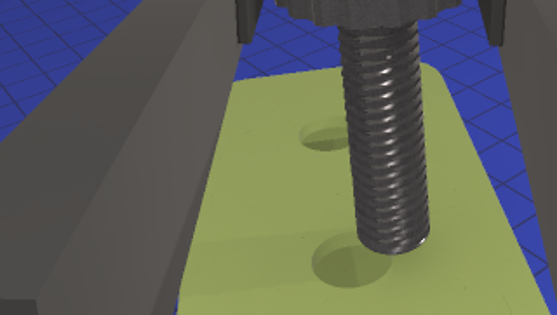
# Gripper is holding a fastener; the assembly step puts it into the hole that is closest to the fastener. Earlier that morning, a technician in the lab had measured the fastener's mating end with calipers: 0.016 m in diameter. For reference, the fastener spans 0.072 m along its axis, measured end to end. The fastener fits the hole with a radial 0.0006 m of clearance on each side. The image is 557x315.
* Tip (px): [393, 230]
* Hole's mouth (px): [352, 258]
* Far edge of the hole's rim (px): [350, 231]
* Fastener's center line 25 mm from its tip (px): [385, 130]
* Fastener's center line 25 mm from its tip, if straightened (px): [385, 128]
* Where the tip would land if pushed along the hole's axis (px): [395, 246]
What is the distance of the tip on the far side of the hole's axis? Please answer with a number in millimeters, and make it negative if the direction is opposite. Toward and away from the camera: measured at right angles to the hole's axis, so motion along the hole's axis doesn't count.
+2
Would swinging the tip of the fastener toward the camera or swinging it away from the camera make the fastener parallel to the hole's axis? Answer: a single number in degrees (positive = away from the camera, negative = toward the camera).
-1.2
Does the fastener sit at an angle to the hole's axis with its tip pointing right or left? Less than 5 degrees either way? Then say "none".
none
